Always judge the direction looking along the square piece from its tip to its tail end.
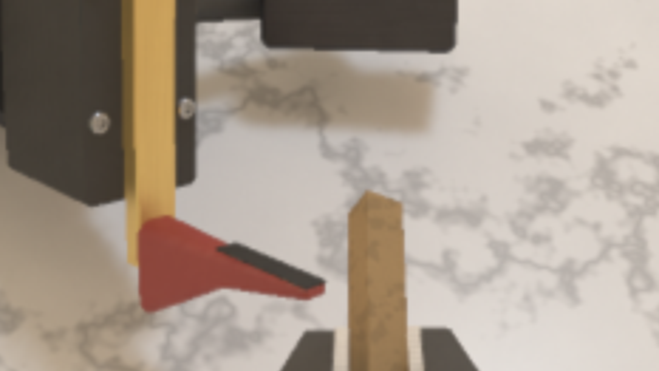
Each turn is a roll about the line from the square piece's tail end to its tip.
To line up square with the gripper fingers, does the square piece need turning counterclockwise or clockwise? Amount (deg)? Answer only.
clockwise, 30.1°
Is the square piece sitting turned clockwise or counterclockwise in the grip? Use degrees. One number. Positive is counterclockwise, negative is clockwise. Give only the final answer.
+30.1
